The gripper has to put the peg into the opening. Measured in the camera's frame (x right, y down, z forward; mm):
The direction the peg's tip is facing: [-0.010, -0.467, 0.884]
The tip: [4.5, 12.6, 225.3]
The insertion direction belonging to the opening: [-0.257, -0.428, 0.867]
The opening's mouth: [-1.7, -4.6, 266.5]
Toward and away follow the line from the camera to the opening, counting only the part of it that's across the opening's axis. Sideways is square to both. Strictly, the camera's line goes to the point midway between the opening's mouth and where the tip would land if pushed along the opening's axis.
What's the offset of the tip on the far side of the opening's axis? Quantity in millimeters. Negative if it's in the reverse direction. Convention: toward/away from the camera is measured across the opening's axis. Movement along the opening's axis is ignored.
-5.0
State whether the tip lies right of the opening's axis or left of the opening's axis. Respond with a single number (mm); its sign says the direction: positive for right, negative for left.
-3.6
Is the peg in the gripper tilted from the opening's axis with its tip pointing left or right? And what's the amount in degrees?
Right, 13 deg
